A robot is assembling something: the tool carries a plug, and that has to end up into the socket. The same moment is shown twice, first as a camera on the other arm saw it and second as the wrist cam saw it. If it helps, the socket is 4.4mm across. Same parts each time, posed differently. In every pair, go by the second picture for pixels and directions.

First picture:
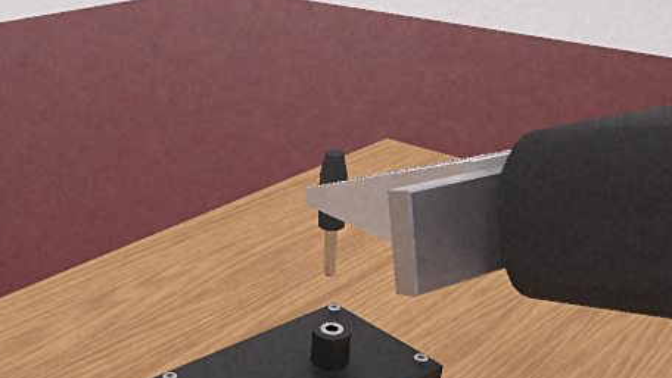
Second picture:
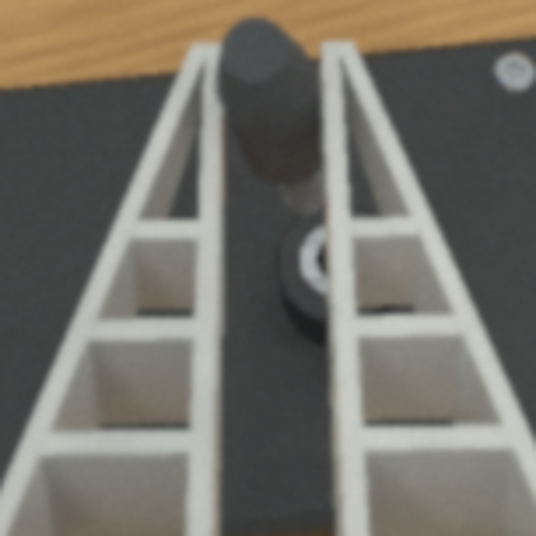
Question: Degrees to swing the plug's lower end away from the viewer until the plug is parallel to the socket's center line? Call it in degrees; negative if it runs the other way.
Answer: -2
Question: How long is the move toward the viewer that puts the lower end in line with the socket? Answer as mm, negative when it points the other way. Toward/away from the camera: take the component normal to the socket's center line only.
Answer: 0.6
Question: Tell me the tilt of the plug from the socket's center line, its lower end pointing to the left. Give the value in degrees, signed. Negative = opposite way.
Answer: -3
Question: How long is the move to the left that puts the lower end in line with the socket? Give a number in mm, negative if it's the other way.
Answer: -2.4
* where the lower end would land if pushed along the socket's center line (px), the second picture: (313, 256)
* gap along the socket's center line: 21.2 mm

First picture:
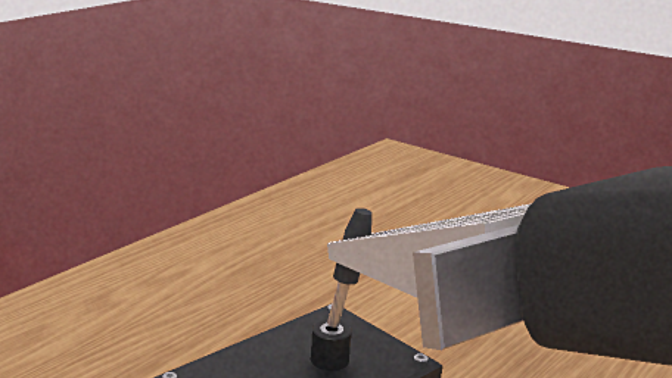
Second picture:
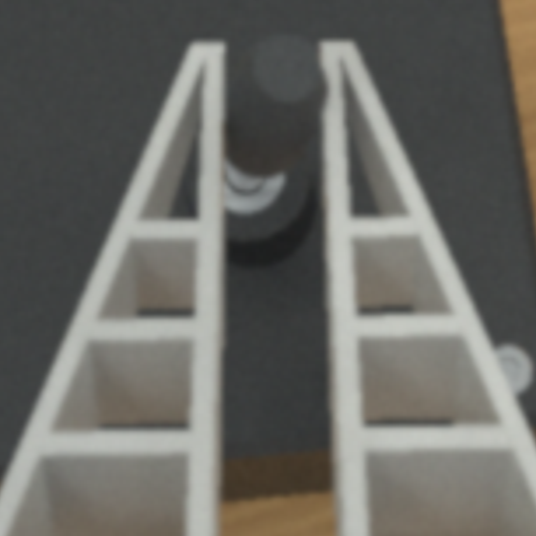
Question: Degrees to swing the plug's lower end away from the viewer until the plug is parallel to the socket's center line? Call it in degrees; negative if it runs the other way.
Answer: -7
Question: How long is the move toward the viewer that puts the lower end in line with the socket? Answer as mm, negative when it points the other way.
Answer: -0.1
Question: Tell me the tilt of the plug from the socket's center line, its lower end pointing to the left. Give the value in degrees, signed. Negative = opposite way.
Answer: 7
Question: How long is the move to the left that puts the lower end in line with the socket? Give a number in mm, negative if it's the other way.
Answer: 0.1
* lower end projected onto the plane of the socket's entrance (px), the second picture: (246, 174)
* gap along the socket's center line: 1.2 mm
